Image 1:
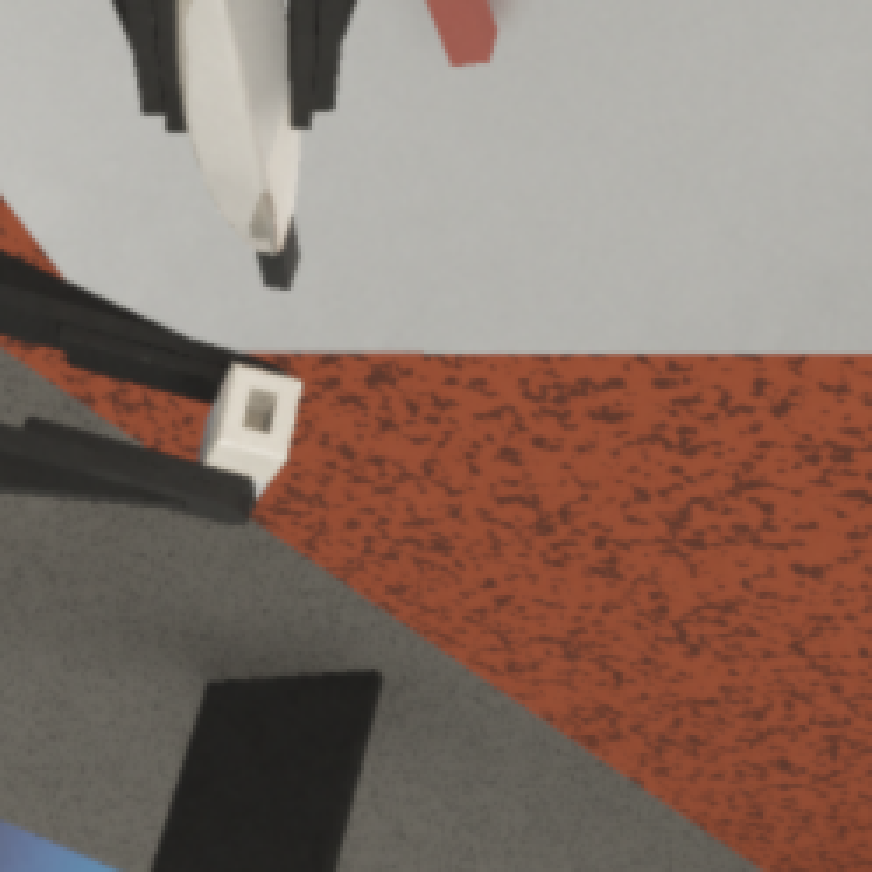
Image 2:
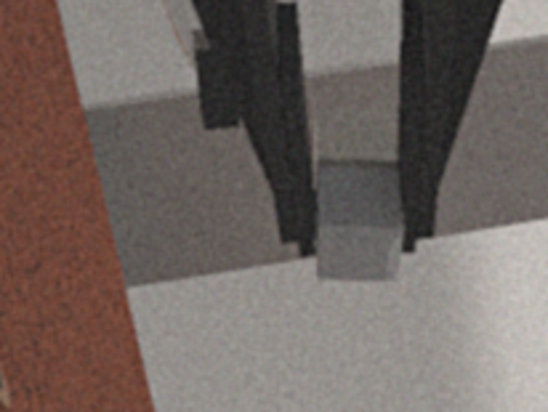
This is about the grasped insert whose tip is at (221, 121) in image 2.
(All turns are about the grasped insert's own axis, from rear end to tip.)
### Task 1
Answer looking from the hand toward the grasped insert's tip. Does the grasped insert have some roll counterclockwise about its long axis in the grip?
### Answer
no
